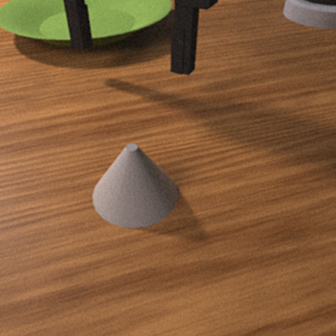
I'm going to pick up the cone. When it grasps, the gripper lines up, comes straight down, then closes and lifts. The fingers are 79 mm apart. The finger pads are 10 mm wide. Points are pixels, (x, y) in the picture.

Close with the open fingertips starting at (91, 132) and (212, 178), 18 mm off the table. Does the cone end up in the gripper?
No.
